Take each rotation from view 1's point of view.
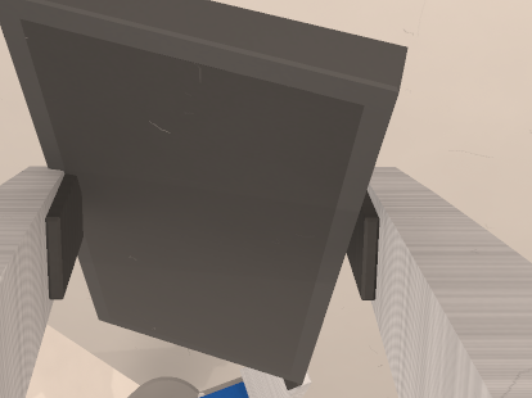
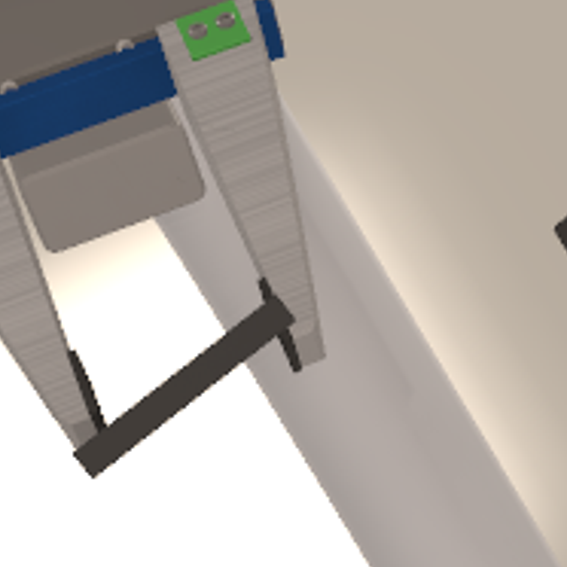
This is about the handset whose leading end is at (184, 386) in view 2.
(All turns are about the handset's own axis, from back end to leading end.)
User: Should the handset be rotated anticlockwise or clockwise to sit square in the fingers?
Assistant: Anticlockwise
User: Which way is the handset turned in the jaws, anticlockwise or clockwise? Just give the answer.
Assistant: Clockwise
